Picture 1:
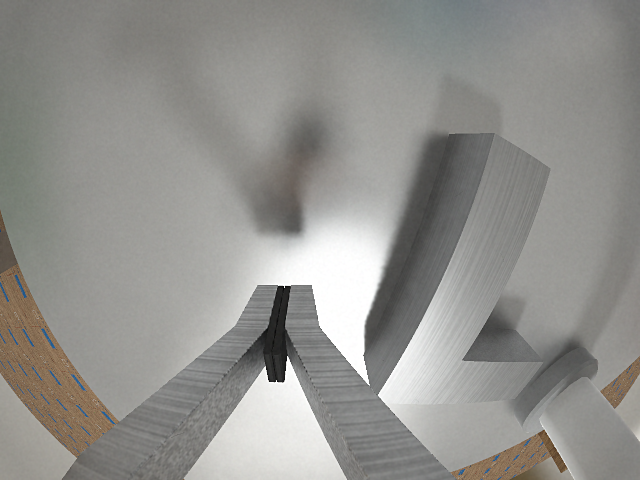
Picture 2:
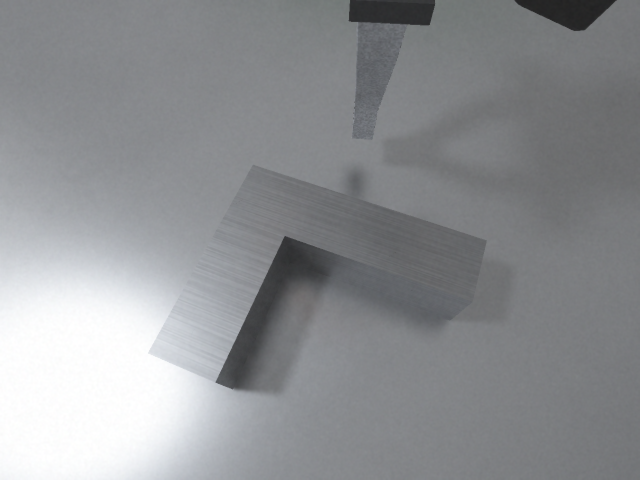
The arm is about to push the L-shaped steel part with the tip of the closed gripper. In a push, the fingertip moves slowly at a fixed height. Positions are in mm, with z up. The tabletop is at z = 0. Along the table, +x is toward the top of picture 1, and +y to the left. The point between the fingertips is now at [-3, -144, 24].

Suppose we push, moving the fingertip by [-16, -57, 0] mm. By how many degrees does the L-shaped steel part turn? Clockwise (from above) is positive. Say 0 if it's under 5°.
0

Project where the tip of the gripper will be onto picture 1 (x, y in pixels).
[441, 329]

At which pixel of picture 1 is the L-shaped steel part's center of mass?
[463, 318]

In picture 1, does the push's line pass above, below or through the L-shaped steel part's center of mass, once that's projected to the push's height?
Through it

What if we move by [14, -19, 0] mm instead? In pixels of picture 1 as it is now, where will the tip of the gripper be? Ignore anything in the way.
[347, 257]

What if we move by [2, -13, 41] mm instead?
[334, 398]
